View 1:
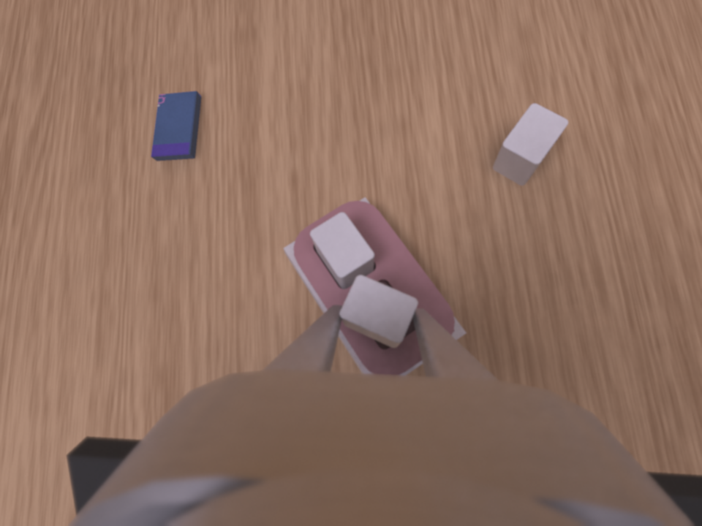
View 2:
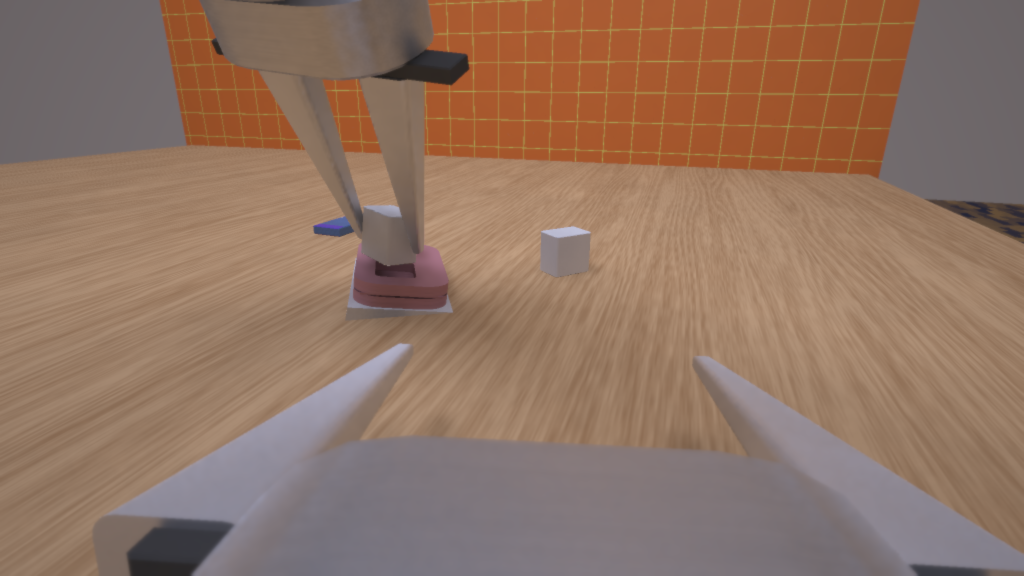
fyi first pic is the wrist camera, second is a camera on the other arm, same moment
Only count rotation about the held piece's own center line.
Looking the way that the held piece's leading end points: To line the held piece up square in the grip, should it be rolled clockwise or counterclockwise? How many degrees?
22° counterclockwise
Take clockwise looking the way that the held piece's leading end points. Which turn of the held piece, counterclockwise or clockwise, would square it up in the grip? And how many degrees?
22° counterclockwise
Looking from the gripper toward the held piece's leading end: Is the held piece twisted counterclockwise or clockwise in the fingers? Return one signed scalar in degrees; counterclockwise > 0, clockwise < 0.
-22
